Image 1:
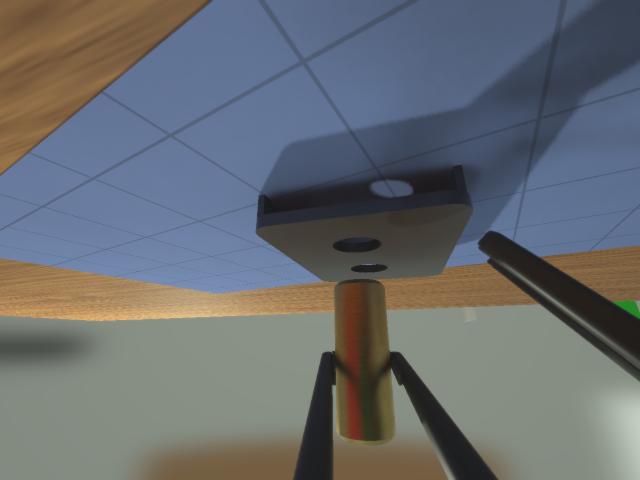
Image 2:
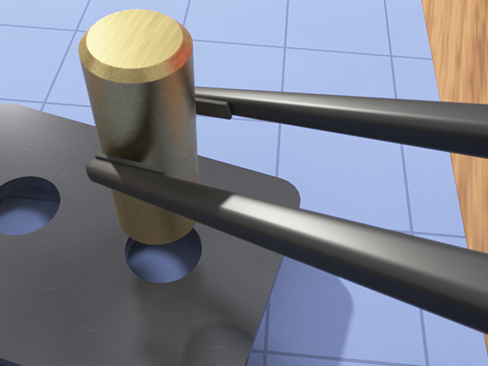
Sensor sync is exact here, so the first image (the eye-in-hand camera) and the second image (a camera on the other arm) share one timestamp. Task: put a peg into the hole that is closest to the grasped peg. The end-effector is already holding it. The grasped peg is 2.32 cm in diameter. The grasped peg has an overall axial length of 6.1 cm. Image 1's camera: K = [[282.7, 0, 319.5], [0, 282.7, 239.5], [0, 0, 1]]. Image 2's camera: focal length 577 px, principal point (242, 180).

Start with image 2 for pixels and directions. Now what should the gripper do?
It's lined up and straight, so push it straight in.
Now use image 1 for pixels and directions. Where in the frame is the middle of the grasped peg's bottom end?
(358, 283)
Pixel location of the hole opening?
(356, 245)
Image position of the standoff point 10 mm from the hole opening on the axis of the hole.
(357, 265)
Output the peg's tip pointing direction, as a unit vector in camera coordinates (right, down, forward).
[0.00, -0.94, 0.33]
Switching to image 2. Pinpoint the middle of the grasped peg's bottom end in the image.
(159, 213)
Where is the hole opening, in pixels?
(163, 248)
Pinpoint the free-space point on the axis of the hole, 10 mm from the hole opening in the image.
(161, 230)
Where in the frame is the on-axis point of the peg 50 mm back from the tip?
(140, 78)
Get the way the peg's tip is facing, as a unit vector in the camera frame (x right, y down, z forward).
[-0.03, 0.63, 0.78]
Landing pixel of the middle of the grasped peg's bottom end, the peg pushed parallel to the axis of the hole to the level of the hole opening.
(163, 248)
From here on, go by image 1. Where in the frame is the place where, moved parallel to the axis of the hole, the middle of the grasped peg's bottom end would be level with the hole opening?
(356, 245)
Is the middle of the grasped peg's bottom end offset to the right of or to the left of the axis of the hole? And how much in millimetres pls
0.0 mm
